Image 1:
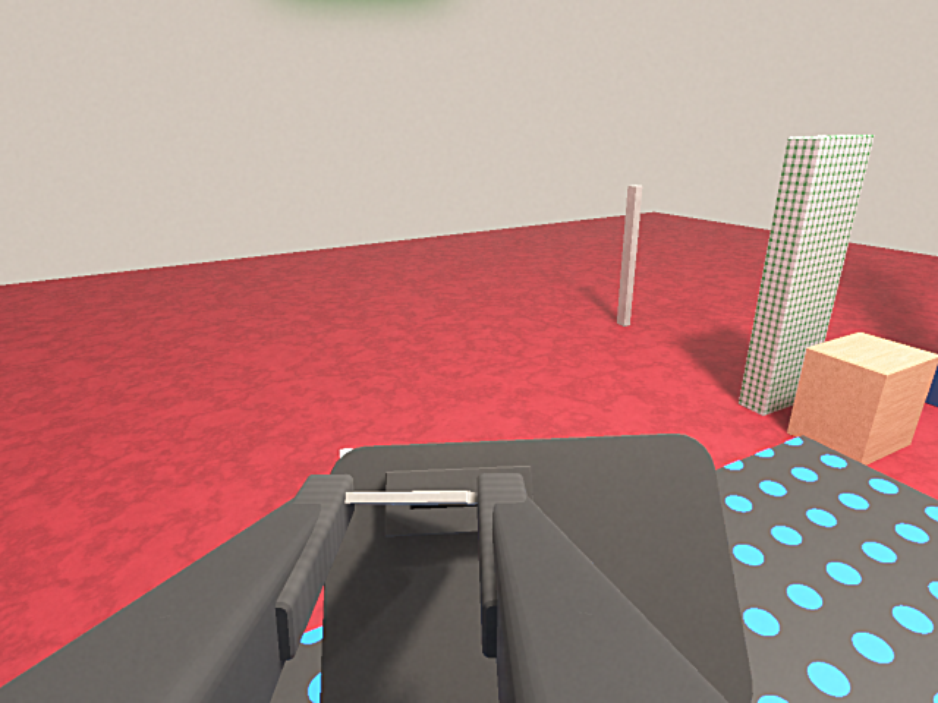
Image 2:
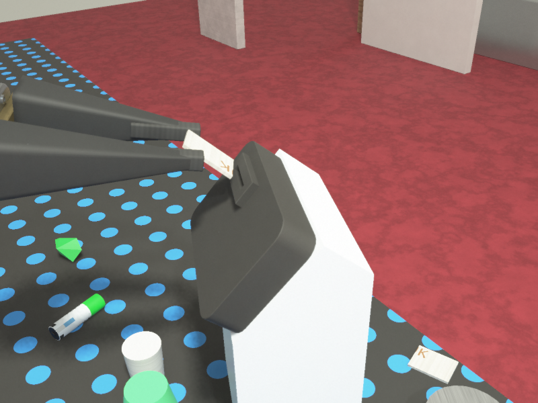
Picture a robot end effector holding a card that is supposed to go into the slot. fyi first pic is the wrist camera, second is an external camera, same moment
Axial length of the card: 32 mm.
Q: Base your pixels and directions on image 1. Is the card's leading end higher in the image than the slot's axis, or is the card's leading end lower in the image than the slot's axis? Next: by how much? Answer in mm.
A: lower, 0.1 mm
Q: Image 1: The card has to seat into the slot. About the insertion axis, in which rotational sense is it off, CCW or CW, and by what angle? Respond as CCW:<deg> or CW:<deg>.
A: CW:2
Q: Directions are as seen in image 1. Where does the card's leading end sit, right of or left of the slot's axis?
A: left
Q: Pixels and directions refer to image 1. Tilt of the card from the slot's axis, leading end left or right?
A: right
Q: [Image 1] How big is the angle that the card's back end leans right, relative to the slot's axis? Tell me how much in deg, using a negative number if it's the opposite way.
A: -9
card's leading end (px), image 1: (440, 500)
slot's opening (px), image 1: (459, 500)
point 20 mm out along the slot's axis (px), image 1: (457, 497)
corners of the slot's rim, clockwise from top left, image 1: (409, 495), (508, 491), (509, 505), (409, 509)
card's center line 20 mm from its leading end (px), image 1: (420, 498)
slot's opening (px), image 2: (238, 176)
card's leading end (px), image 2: (232, 169)
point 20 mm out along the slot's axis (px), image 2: (210, 159)
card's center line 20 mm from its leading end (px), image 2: (203, 149)
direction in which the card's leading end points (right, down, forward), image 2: [0.80, 0.53, 0.30]
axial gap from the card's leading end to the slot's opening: 4.2 mm
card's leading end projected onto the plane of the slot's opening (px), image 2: (238, 172)
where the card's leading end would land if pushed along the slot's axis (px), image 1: (441, 500)
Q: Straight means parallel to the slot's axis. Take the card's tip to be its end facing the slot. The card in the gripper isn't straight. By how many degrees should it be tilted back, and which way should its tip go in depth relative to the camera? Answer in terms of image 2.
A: 9°, tip away from the camera
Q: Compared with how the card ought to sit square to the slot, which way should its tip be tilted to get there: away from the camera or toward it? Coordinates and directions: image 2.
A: Away from the camera
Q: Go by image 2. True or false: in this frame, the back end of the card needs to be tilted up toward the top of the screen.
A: False
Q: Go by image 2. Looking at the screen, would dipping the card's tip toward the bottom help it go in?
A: No
